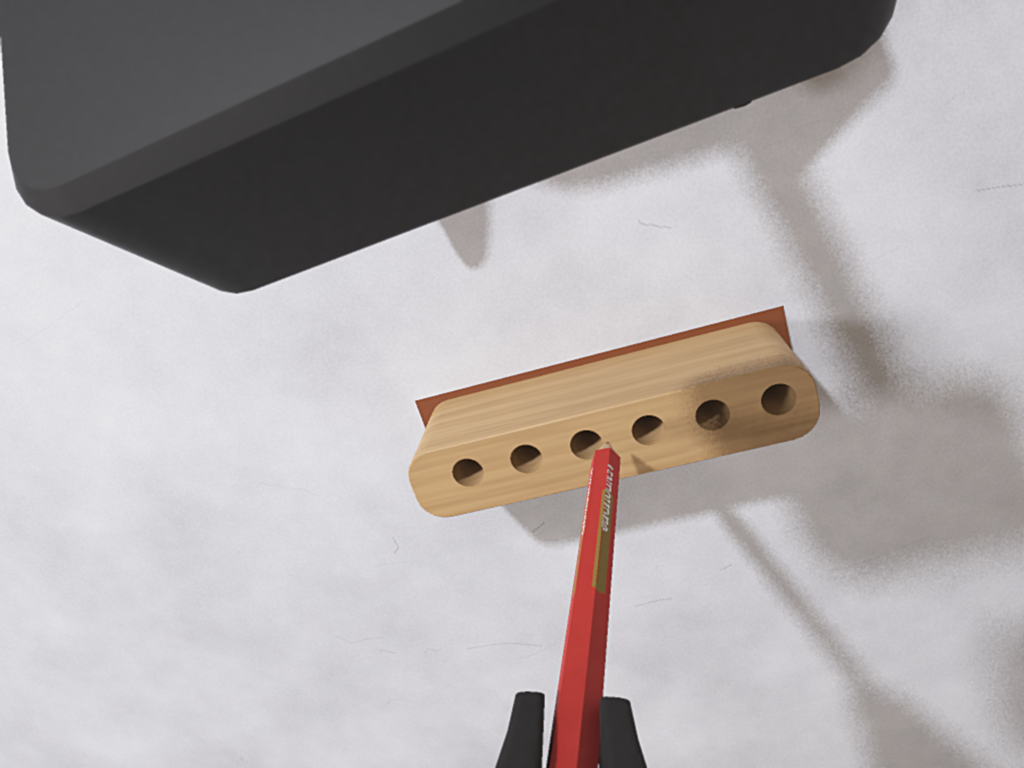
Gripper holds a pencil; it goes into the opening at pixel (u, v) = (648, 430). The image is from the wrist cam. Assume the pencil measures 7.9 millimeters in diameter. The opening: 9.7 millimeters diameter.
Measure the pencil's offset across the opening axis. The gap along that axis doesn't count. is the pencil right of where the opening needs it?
no
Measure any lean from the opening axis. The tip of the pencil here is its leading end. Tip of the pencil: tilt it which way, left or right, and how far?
4.8° to the left
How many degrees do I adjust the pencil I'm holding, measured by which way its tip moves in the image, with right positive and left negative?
-4.8°
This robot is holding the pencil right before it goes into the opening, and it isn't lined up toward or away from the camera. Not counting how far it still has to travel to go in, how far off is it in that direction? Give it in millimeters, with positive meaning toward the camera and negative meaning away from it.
+3.0 mm
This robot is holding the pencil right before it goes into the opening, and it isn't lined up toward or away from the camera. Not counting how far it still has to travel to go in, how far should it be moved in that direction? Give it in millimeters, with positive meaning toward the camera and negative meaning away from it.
-3.0 mm
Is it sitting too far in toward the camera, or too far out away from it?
Too far in toward the camera
